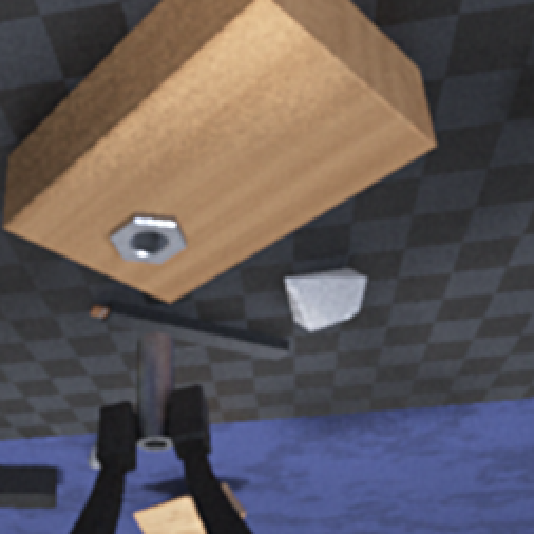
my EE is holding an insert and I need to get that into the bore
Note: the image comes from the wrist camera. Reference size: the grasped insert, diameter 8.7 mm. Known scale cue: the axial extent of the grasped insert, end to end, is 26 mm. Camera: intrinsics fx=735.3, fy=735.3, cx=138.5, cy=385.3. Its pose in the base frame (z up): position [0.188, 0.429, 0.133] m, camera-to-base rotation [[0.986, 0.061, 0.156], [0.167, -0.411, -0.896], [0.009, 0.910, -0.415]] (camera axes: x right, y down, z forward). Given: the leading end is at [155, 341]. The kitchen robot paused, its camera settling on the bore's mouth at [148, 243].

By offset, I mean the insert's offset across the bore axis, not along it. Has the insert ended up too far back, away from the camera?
Yes
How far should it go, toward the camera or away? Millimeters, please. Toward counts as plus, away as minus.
+4.9 mm
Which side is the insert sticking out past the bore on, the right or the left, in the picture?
right
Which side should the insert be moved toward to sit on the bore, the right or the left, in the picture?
left
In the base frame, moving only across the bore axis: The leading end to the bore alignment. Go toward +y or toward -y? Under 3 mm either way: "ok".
+y
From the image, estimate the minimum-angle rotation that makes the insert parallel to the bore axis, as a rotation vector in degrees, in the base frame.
[1, 1, 0]
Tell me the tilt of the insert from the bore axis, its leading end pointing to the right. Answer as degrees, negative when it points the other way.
1
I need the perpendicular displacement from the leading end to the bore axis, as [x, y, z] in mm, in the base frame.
[-2.2, 4.6, 0.0]
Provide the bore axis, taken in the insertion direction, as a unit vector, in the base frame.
[0.00, 0.00, -1.00]
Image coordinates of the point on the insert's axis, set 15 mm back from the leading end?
[155, 398]
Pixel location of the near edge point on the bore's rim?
[148, 232]
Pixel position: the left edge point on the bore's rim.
[129, 244]
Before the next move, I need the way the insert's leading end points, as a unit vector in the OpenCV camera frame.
[0.01, -0.90, 0.43]
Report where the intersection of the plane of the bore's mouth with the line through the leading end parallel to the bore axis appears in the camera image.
[154, 255]
